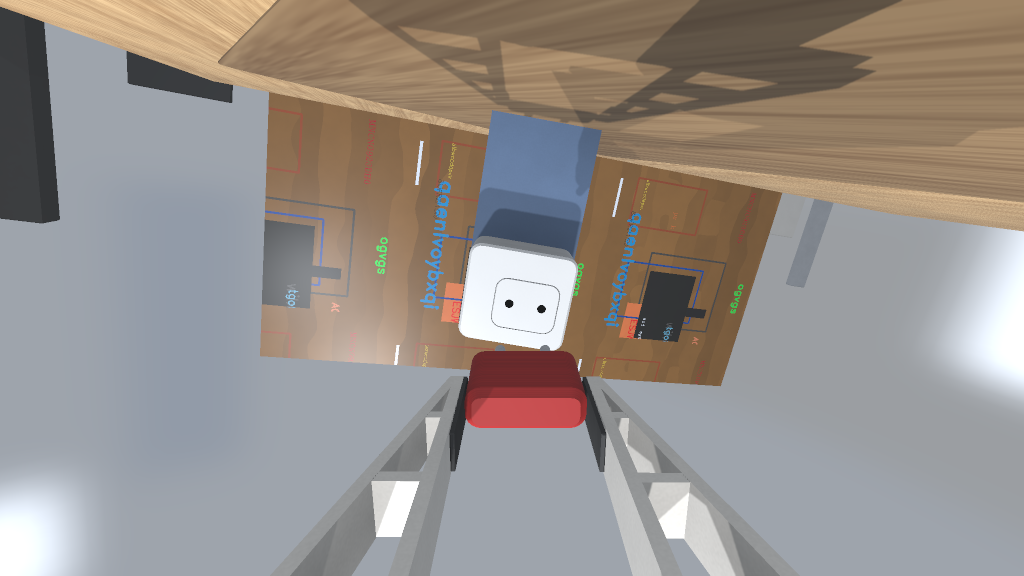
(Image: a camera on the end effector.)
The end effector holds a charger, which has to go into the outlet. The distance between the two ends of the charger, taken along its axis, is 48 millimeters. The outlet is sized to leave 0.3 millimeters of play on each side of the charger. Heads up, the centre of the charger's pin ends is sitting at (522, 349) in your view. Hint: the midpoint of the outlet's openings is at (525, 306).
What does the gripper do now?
Swing the charger's tail end 3 degrees toward the viewer, pivoting on its tip. Twist it 10 degrees clockwise, as seen from its tail end. Shift the charger 3 mm to the right and 3 mm away from the viewer. Then slide it straight in.
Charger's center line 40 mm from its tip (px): (525, 399)
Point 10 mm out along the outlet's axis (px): (525, 311)
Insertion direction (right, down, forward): [0.01, -0.25, 0.97]
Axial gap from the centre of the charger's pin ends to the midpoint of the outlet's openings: 71 mm
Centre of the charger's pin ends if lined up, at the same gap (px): (529, 355)
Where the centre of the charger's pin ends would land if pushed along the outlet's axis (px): (520, 301)
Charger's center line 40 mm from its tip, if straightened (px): (524, 394)
